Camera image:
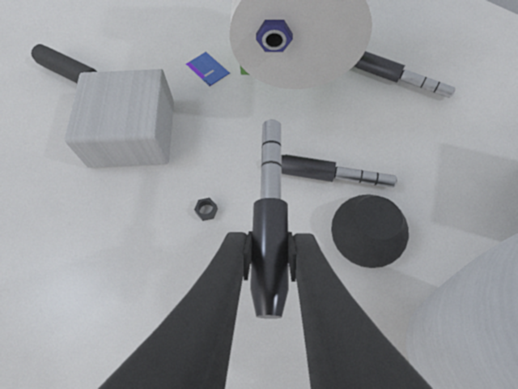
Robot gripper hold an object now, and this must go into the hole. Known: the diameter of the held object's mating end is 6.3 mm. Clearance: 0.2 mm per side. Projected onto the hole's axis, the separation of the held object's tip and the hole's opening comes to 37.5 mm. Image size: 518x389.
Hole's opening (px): [274, 40]
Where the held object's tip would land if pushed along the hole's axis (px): [273, 43]
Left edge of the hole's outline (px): [265, 40]

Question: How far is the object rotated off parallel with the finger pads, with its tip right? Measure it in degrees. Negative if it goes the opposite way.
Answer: 0

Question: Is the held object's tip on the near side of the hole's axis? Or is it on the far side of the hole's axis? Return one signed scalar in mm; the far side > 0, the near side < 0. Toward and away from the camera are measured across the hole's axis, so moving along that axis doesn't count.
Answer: 1.5

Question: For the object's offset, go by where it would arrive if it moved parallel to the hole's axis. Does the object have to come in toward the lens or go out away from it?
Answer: in
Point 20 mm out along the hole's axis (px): [273, 80]
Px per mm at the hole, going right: 2.7
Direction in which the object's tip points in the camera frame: [0.03, -0.90, 0.44]
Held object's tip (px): [271, 123]
